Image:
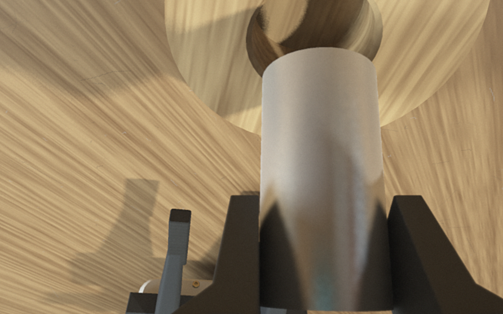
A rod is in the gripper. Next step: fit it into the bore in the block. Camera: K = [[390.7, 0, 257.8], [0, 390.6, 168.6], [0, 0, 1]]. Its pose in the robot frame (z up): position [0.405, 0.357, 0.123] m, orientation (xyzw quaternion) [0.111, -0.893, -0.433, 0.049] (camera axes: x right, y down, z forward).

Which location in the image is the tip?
(318, 79)
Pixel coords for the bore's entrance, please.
(313, 42)
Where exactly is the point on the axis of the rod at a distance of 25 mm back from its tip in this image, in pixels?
(320, 165)
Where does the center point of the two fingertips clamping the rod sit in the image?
(321, 230)
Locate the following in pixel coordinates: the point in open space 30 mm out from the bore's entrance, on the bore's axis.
(323, 116)
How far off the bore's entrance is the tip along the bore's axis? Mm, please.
11.3 mm
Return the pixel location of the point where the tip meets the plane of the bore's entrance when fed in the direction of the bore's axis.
(314, 55)
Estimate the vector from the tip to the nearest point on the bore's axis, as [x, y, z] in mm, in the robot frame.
[1.9, -3.9, 0.0]
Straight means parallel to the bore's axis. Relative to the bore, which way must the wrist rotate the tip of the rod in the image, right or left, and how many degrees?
Left, 5.4 degrees
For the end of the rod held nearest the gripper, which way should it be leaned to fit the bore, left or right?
right
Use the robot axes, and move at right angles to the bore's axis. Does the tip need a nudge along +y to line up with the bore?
no
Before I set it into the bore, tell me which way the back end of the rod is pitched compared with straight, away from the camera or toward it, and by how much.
Away from the camera by 21.1°
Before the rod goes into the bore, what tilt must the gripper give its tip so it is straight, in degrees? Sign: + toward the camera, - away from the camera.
-21.1°
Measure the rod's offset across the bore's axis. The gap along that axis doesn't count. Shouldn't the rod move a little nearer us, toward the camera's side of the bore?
Yes
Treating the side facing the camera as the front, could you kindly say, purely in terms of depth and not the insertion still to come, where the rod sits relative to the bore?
Behind it
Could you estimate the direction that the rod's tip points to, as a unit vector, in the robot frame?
[0.08, -0.36, -0.93]
